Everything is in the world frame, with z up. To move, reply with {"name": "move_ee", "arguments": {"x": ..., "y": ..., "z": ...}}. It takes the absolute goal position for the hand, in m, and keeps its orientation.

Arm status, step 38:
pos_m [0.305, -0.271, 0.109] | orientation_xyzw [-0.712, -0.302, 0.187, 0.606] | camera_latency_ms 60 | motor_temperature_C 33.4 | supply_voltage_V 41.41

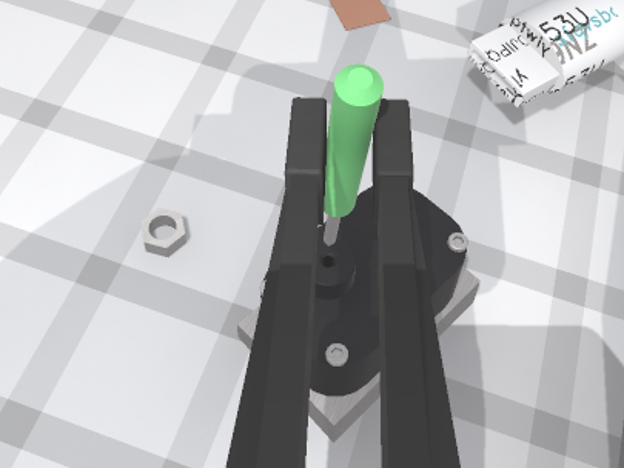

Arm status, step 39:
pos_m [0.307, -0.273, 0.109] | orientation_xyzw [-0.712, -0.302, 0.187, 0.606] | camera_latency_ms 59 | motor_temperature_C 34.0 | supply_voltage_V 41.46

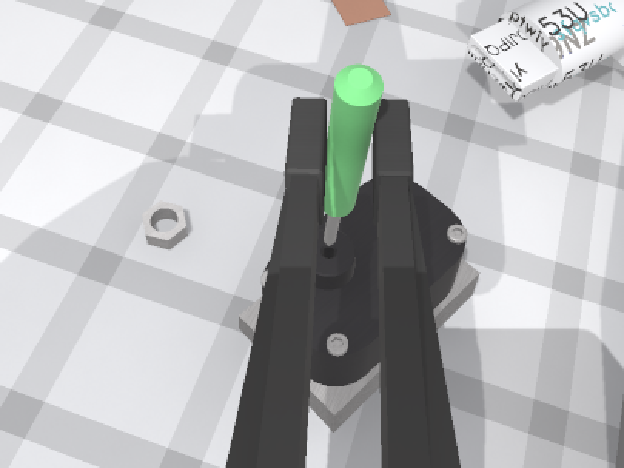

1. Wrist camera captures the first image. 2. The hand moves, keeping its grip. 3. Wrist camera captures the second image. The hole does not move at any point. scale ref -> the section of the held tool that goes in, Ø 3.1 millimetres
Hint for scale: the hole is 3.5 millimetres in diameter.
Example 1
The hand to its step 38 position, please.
{"name": "move_ee", "arguments": {"x": 0.305, "y": -0.271, "z": 0.109}}

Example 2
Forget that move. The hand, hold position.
{"name": "move_ee", "arguments": {"x": 0.307, "y": -0.273, "z": 0.109}}
